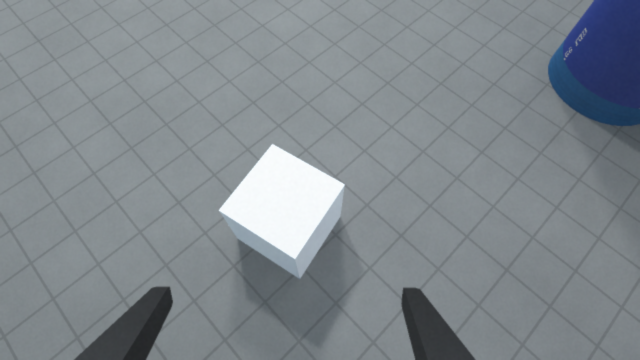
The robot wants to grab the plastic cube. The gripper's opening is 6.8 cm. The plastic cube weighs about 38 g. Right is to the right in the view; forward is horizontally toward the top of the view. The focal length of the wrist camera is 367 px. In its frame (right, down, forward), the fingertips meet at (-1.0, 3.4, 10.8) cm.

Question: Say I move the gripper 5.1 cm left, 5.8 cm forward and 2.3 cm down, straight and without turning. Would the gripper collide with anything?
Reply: Yes

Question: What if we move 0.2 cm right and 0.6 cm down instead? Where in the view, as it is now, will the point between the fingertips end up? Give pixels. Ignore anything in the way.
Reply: (296, 298)

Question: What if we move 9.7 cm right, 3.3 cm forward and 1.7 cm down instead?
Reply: (551, 210)
